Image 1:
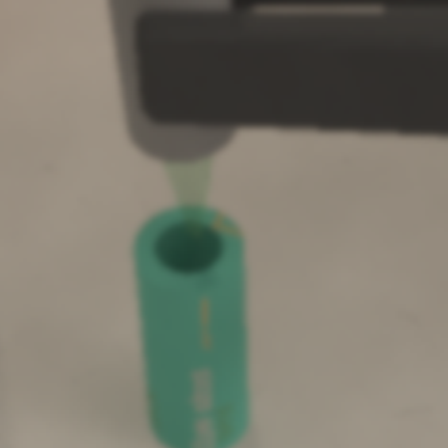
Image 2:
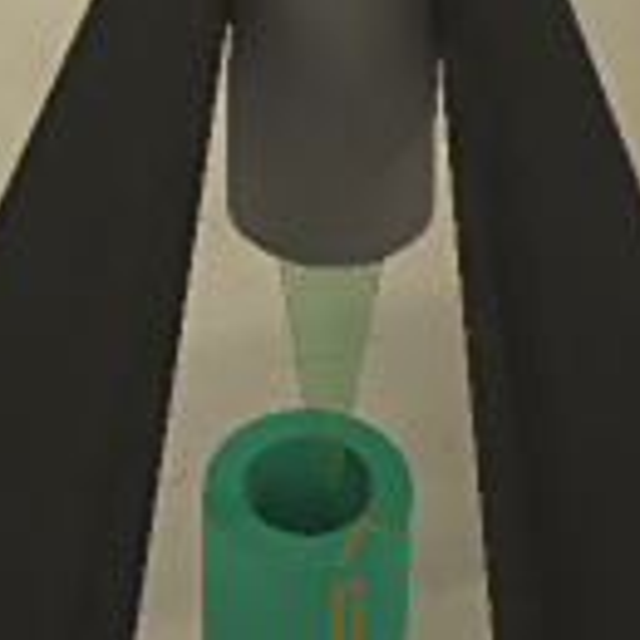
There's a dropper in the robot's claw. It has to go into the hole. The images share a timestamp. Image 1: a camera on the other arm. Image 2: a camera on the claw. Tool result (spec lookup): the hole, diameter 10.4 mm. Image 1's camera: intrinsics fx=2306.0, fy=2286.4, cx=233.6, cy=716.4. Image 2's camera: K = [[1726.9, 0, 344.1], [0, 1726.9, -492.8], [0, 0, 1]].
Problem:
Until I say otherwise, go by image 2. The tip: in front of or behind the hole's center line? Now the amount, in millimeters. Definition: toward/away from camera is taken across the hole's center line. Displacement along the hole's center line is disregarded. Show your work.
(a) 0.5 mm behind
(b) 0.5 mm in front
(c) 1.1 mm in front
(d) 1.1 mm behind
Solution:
Image 2: tip at (327, 480), hole at (308, 484)
Image 1: tip at (196, 233), hole at (188, 247)
Let g be the gap along the axis, d the offset away from image 2's camera, and s the offset to the right in image 2
s ≈ 1.5 mm
In image 2 it looks 0.3 mm out along the axis: 0.75 g + 0.66 d = 0.3
In image 1 it looks 1.2 mm across the axis (right is positive): -1.0 d + 0.08 s = 1.2
Solving: g = 1.4 mm, d = -1.1 mm
Answer: c
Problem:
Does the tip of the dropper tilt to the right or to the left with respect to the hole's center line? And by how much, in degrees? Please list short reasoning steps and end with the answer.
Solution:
Tip at (327, 480)
30 mm back along its center line: (331, 129)
If it were straight, that would be at (337, 137)
The difference has a component of 5.9 px to the left
At about 13.21 px/mm, that's 5.9 / 13.21 = 0.4 mm
Its rear end leans asin(0.4 / 30) = 1° that way, so its tip points to the right
Answer: 1° right
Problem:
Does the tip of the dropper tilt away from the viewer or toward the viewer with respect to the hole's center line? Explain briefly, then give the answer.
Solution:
Tip at (327, 480)
30 mm back along its center line: (331, 129)
If it were straight, that would be at (337, 137)
The difference has a component of 8.6 px away from the viewer
At about 7.4 px/mm, that's 8.6 / 7.4 = 1.2 mm
Its rear end leans asin(1.2 / 30) = 2° that way, so its tip points toward the viewer
Answer: toward
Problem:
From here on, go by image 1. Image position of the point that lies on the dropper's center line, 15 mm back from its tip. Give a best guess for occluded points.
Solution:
(188, 164)
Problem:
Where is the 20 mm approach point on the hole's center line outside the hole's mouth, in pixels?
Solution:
(182, 153)
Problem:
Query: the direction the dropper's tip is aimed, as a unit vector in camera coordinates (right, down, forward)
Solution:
[0.06, 0.47, 0.88]
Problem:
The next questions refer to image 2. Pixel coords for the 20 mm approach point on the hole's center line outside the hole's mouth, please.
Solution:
(314, 261)
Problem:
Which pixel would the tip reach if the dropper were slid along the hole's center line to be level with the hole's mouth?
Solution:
(326, 495)
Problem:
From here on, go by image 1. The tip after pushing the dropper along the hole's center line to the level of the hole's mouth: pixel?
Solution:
(196, 239)
